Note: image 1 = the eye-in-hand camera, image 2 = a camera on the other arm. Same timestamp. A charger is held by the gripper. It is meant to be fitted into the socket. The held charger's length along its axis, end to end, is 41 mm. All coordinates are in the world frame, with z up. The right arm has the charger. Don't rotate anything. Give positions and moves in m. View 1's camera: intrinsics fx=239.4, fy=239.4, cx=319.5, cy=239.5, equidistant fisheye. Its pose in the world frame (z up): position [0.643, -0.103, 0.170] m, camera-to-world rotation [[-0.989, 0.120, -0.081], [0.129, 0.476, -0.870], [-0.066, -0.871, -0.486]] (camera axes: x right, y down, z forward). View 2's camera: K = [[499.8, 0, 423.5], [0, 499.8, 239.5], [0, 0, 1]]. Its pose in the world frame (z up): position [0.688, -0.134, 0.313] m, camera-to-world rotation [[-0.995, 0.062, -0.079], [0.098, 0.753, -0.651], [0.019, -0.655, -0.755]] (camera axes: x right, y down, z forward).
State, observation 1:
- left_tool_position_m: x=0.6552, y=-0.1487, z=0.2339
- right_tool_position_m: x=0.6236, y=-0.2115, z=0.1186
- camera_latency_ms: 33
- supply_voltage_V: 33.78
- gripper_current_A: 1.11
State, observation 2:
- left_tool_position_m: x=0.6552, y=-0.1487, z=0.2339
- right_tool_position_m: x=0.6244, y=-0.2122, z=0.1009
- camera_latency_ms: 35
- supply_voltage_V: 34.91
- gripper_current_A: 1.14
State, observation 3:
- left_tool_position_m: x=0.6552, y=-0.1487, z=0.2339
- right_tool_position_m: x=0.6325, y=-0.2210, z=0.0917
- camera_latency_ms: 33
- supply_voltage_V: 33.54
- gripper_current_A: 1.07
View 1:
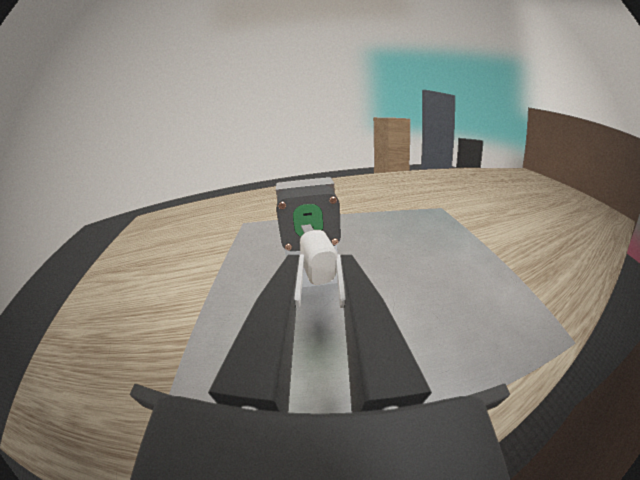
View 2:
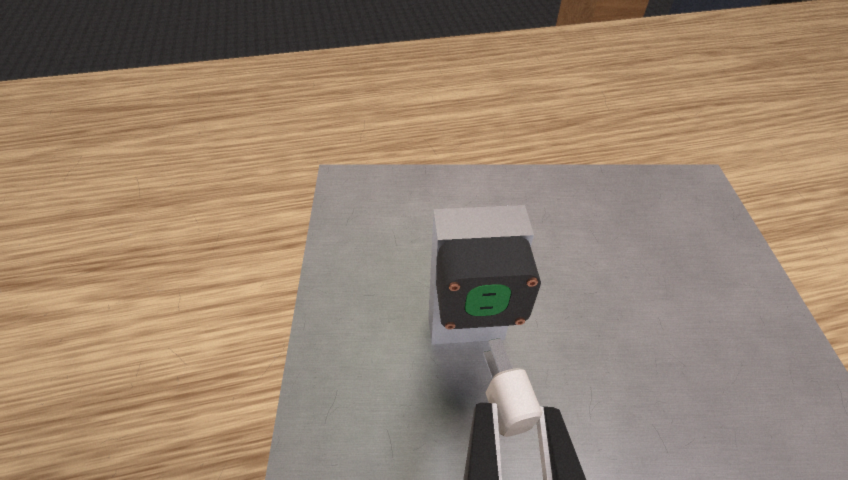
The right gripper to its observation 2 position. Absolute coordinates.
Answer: x=0.6244, y=-0.2122, z=0.1009
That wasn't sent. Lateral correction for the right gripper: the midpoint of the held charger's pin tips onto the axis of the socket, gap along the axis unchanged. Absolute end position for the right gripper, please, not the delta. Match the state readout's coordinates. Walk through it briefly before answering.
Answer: Now at x=0.6325, y=-0.2210, z=0.0917
Move by x=-0.0034, y=0.0000, z=-0.0036
x: 0.6325 - 0.0034 = 0.6291
y: -0.2210 + 0.0000 = -0.2210
z: 0.0917 - 0.0036 = 0.0881
Answer: x=0.6291, y=-0.2210, z=0.0881
